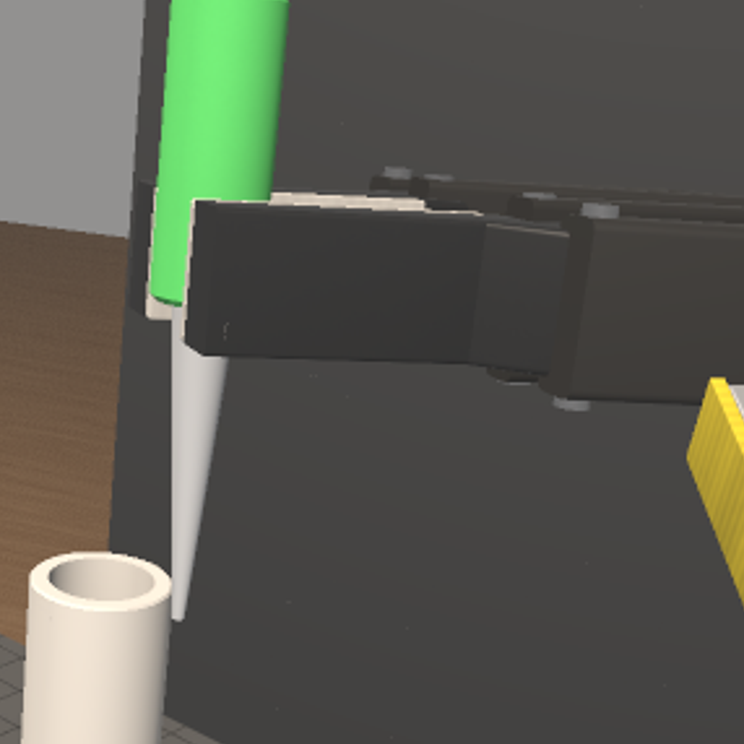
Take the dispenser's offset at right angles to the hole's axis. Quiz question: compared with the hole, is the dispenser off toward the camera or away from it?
Toward it

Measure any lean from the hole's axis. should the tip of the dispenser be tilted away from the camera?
yes

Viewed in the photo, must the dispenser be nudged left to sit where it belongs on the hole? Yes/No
Yes

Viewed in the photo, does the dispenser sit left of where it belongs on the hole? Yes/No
No

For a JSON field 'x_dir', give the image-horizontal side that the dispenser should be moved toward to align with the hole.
left
